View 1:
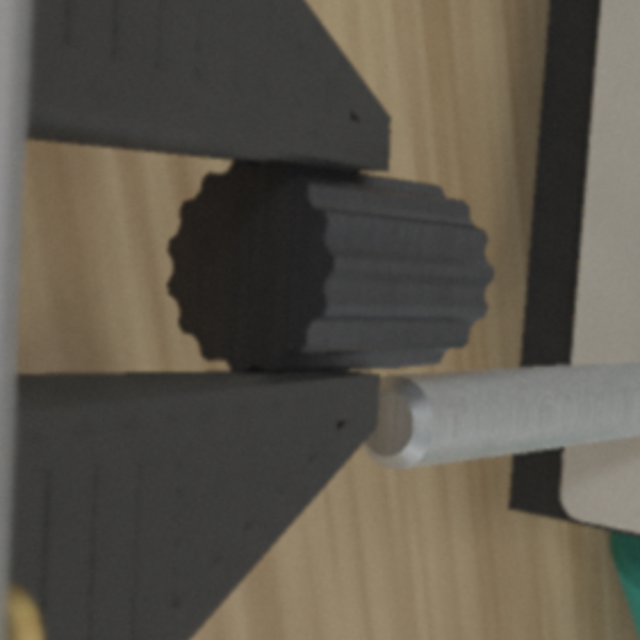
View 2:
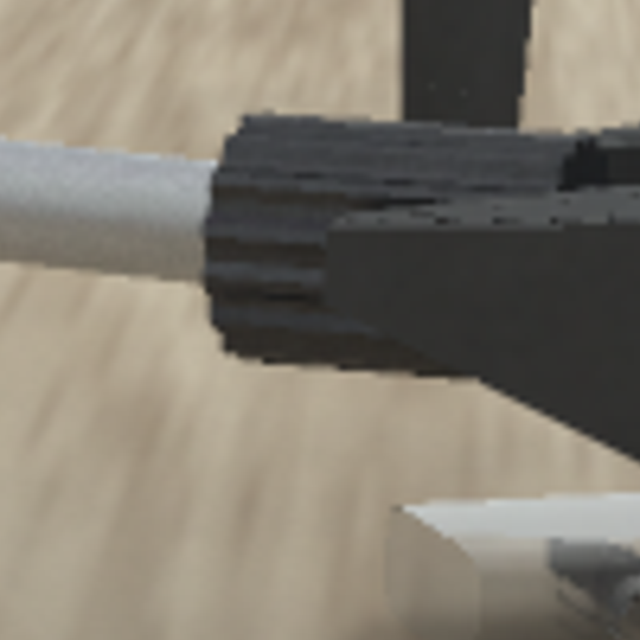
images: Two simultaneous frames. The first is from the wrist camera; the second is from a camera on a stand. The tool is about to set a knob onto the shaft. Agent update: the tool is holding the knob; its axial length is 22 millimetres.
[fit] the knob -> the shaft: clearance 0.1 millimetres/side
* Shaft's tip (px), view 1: [385, 422]
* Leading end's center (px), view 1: [412, 274]
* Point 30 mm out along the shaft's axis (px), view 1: [136, 446]
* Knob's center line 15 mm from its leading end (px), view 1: [306, 268]
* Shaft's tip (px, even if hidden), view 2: [308, 234]
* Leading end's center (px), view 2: [248, 236]
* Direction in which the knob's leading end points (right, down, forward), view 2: [-0.95, -0.11, 0.30]
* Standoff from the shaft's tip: 0.7 mm
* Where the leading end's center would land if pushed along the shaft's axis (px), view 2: [238, 235]
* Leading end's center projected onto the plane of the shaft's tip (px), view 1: [416, 275]
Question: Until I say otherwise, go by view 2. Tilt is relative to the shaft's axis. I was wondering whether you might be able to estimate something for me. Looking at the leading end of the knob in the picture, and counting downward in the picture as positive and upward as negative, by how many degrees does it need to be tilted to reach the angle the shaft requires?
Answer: -2°
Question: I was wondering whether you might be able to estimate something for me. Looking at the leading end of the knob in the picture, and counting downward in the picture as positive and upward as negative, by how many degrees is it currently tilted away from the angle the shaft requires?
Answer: +2°
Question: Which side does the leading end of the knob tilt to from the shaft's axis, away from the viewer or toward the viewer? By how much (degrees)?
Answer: Away, 1°
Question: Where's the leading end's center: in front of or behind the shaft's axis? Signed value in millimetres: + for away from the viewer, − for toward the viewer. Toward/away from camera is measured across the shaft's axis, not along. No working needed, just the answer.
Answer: -13.3
